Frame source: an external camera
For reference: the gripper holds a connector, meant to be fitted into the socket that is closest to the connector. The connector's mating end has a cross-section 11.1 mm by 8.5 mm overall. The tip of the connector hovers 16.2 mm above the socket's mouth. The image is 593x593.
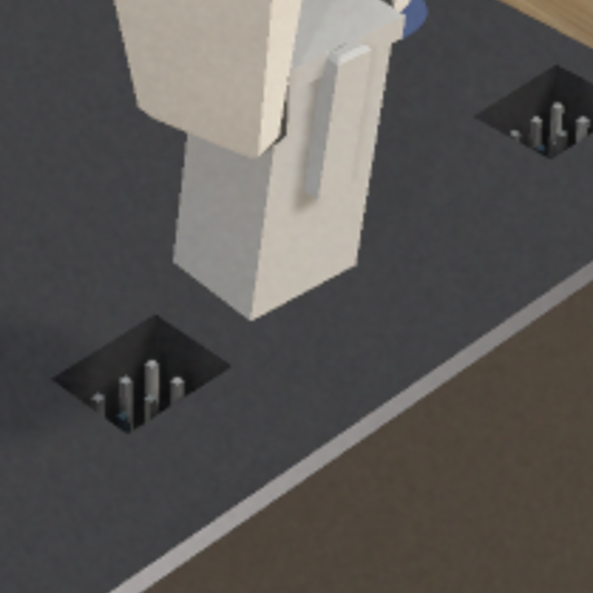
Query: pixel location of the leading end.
(264, 266)

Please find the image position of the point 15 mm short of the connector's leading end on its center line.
(285, 107)

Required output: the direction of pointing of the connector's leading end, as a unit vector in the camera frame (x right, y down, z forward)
[-0.06, 0.81, 0.59]

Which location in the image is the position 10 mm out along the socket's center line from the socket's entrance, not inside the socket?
(139, 277)

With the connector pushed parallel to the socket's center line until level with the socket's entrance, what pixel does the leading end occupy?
(262, 424)

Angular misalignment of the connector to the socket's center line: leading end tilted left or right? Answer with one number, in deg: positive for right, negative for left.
-6

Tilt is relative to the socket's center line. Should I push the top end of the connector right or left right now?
Left

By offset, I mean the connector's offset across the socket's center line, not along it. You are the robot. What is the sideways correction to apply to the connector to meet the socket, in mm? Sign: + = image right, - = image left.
-10 mm

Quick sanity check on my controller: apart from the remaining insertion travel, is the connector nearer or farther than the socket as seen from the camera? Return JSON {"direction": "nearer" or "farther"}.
{"direction": "nearer"}

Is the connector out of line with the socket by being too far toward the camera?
Yes
